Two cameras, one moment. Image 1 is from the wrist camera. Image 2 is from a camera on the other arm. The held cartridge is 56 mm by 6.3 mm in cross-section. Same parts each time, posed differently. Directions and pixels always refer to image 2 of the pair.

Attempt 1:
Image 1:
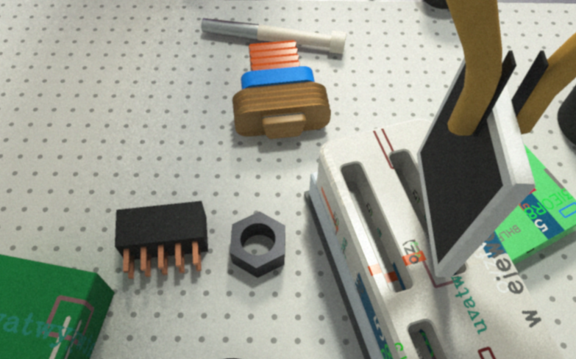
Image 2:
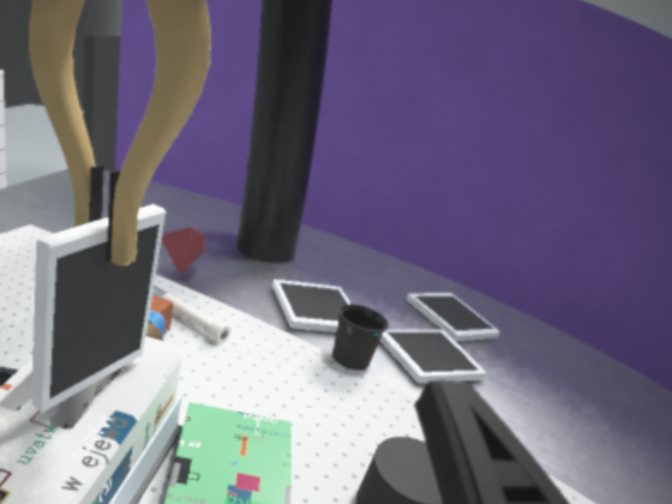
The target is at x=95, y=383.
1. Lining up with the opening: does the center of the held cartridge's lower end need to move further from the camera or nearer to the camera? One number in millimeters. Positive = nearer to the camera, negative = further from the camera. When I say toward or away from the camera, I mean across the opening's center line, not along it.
-3.5
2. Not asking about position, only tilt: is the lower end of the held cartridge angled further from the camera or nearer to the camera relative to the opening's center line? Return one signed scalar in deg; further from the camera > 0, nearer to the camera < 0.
2
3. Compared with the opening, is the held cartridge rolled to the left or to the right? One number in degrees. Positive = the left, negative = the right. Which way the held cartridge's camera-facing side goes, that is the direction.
17
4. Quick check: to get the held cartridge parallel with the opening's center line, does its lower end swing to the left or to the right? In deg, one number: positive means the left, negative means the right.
-3
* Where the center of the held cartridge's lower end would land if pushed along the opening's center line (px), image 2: x=90, y=388

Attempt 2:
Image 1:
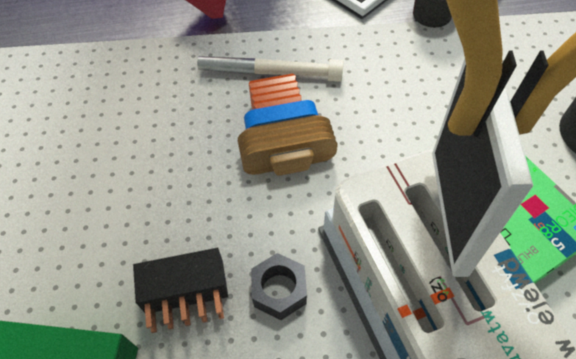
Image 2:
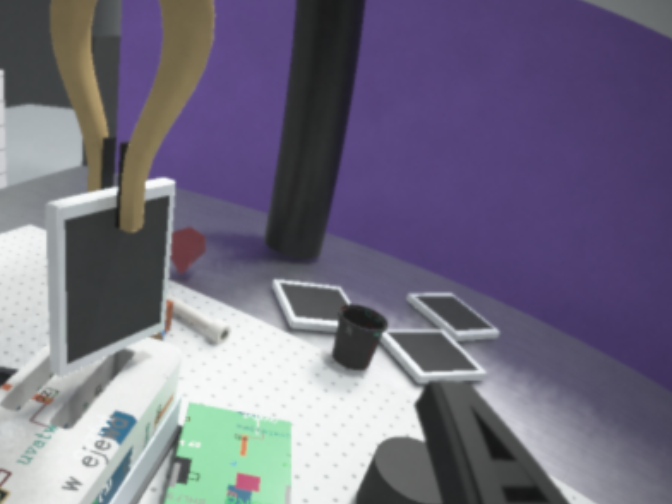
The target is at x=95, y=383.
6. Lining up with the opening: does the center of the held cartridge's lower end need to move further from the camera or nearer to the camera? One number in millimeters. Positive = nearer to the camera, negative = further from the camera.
6.9
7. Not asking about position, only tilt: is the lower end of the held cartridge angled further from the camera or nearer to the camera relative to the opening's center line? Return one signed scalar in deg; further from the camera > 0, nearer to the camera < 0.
-2
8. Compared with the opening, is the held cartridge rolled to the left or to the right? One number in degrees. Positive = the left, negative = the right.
22
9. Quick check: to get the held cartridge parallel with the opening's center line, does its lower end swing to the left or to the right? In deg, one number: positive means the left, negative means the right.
1
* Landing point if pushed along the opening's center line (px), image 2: x=109, y=374

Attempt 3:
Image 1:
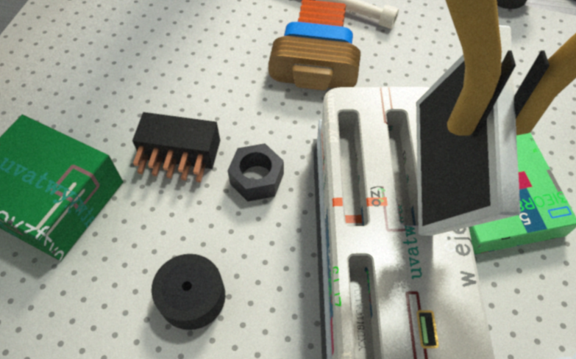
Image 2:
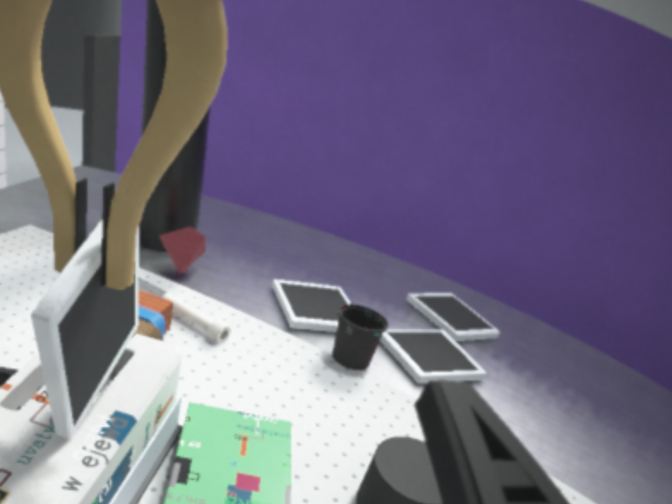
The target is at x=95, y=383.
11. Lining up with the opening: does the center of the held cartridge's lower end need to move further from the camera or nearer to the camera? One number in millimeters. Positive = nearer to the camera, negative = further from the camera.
-9.6
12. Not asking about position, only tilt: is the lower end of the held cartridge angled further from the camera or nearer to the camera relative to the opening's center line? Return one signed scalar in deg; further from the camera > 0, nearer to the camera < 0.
20
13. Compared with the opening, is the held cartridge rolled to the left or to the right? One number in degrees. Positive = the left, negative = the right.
1
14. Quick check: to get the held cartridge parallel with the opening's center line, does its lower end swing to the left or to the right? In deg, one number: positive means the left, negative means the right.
4
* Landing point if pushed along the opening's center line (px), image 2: x=98, y=398

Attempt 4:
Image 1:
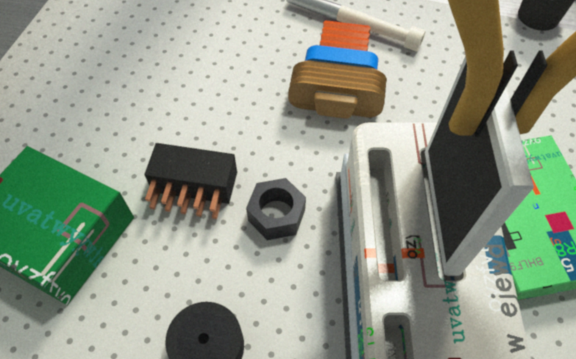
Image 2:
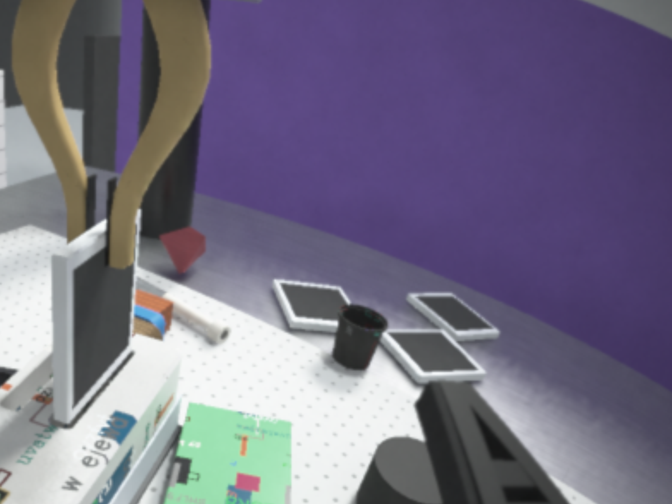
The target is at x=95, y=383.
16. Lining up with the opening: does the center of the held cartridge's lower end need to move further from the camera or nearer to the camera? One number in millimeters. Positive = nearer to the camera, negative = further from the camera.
0.0
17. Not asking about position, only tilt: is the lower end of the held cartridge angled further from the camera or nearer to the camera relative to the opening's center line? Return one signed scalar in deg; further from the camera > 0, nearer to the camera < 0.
0
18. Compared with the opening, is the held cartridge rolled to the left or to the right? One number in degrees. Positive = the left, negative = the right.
0
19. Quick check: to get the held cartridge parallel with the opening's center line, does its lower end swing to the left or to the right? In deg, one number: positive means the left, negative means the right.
0
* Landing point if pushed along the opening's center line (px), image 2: x=95, y=383

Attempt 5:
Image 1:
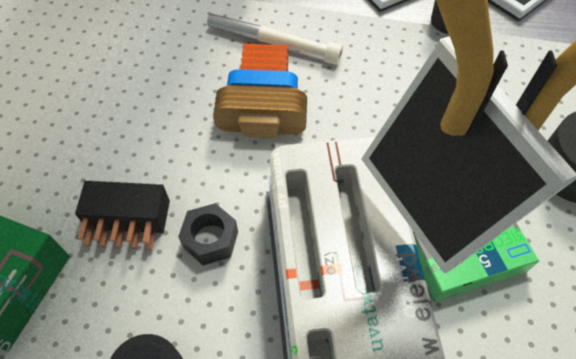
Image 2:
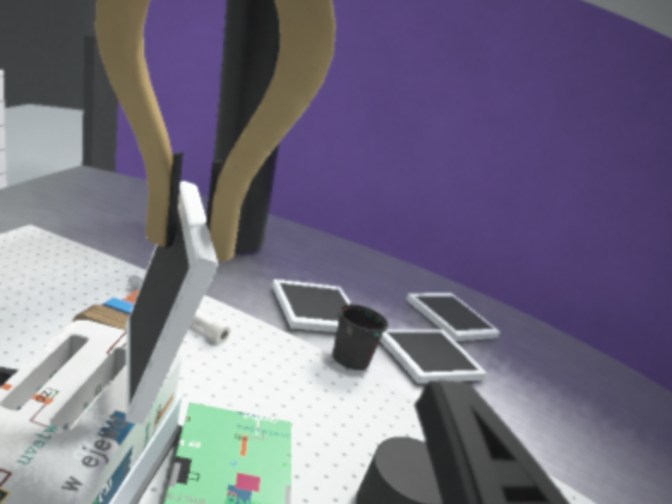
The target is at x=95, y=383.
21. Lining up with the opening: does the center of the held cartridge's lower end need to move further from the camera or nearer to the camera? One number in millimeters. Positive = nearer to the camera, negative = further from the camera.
-9.9
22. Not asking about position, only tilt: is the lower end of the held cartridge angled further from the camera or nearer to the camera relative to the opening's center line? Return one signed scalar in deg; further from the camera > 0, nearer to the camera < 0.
6
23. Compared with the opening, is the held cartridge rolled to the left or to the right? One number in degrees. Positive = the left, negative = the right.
-25
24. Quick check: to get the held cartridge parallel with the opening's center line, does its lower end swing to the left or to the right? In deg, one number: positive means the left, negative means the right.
-14
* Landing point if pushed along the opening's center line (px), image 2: x=131, y=400

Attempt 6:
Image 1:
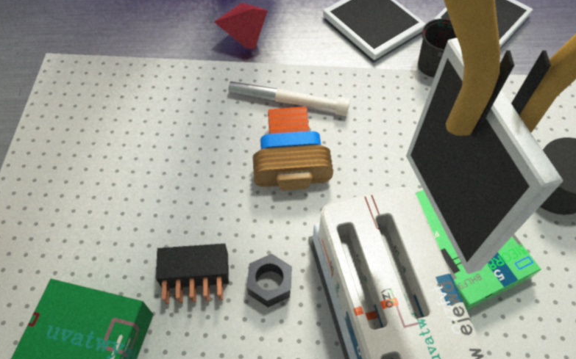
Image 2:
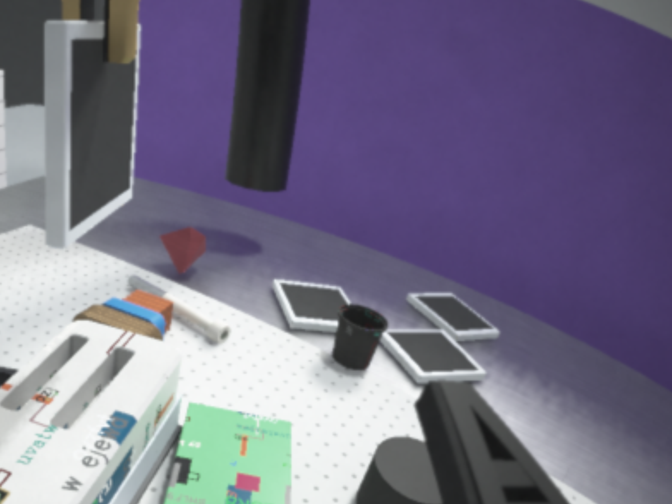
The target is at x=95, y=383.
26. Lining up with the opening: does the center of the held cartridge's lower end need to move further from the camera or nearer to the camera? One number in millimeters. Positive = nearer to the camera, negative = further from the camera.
-4.7
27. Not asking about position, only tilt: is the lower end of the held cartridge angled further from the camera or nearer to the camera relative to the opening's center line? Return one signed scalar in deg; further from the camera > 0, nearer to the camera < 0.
0
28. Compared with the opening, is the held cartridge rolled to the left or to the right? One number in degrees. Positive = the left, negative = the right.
-3
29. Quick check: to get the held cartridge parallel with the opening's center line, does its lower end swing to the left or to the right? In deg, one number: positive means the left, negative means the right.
0
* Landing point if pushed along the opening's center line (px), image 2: x=89, y=390
